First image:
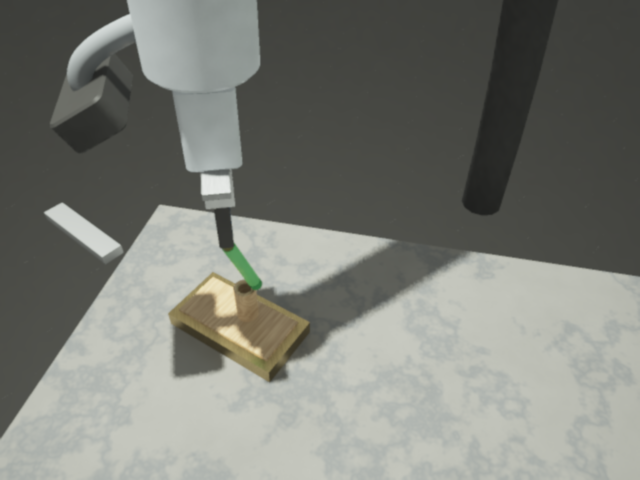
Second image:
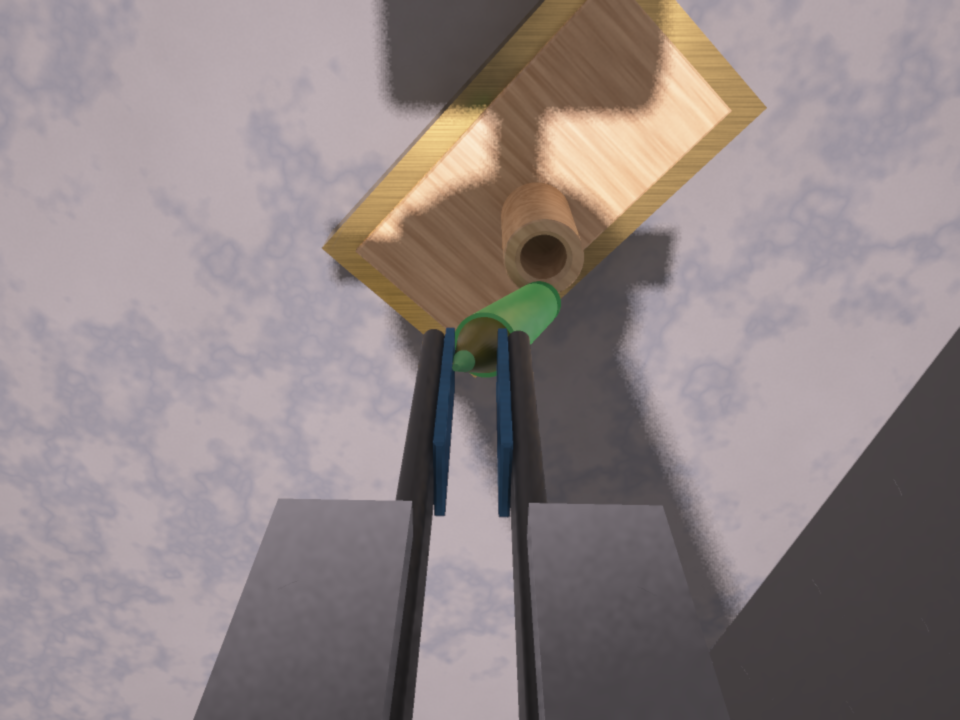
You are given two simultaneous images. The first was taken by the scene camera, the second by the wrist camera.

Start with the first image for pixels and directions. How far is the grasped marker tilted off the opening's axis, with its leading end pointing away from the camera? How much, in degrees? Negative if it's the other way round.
12
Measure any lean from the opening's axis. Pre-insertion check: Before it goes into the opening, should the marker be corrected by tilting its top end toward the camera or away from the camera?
Its top end should be tilted 12° away from the camera.
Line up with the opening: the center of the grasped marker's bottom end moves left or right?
Left
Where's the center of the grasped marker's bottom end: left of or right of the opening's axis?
Right
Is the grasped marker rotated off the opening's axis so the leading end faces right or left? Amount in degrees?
Right, 16°
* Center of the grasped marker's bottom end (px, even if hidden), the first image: (256, 285)
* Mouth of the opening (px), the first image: (244, 287)
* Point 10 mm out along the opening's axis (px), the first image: (243, 280)
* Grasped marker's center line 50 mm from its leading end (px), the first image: (237, 259)
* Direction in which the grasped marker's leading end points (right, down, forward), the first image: [0.22, 0.51, 0.83]
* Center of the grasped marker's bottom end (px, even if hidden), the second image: (539, 302)
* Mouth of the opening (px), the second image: (543, 258)
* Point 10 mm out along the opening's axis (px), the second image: (546, 272)
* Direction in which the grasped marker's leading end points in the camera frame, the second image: [0.20, -0.17, 0.96]
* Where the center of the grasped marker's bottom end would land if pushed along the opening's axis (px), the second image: (539, 300)
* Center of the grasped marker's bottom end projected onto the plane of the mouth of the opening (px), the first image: (257, 286)
